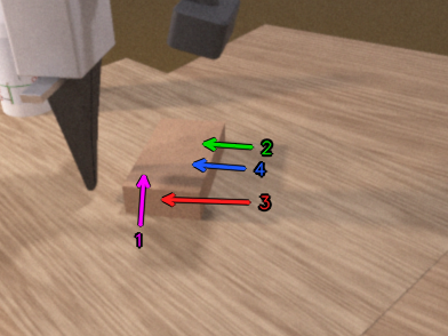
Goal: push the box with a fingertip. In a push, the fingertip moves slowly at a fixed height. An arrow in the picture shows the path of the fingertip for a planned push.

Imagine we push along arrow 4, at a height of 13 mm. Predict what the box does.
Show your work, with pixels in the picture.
The push goes from (244, 168) to (195, 164).
In the picture, it goes mostly left.
The center of mass is at (178, 164).
The push's line passes through the center of mass.
Pushing left, through the center of mass, slides it with almost no turn.
Answer: It slides along with almost no turn.
